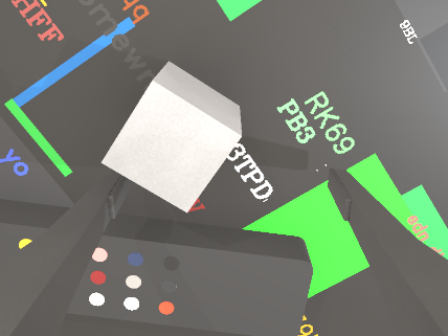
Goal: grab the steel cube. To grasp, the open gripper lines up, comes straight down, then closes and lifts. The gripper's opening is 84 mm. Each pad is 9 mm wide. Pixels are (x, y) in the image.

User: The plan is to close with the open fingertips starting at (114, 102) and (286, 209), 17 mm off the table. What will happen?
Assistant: It's held firmly, and lifts cleanly.
